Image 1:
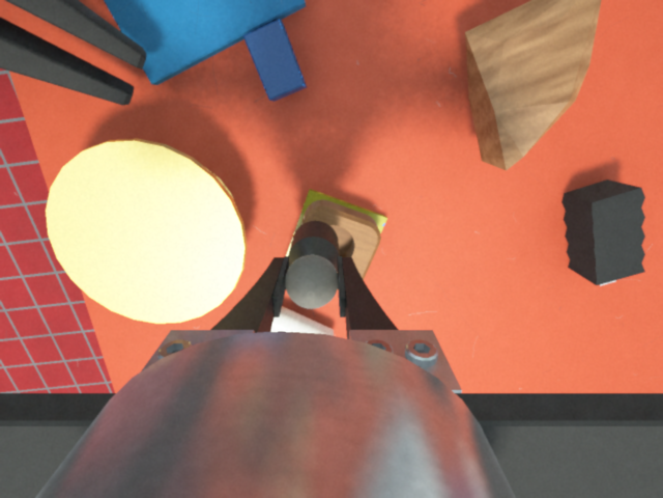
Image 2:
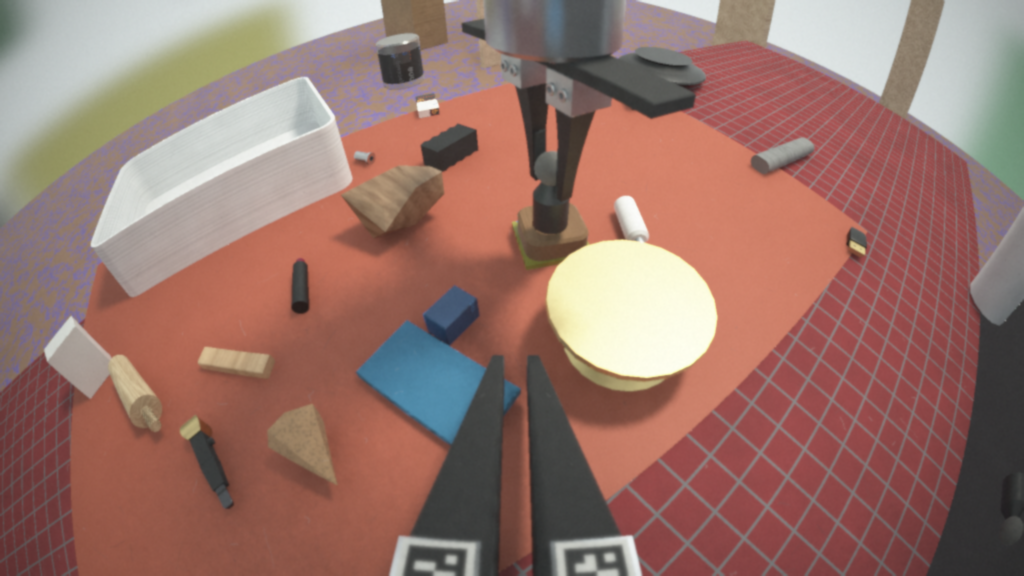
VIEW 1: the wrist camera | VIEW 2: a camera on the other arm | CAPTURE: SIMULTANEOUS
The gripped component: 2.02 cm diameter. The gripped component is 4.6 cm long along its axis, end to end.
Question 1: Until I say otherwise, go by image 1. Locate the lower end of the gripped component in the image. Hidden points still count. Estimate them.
(315, 242)
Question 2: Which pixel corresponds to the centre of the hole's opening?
(332, 246)
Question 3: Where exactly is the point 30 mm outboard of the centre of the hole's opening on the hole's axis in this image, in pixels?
(333, 275)
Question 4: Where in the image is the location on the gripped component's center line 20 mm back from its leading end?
(313, 260)
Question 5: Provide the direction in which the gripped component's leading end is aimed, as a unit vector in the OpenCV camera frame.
[0.00, -0.36, 0.93]
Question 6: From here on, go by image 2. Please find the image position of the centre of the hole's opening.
(549, 223)
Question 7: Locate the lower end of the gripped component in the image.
(550, 223)
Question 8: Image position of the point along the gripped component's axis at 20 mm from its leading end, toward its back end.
(551, 195)
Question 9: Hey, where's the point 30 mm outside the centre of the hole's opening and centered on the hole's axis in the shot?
(550, 181)
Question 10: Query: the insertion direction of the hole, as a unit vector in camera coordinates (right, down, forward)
[0.03, 0.66, 0.75]
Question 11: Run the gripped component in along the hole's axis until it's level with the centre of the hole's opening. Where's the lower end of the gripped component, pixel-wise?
(549, 233)
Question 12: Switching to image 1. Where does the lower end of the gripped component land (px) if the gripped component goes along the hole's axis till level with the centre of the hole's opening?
(316, 236)
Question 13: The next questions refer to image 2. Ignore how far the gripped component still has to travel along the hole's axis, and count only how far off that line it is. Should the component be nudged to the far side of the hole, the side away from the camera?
Yes
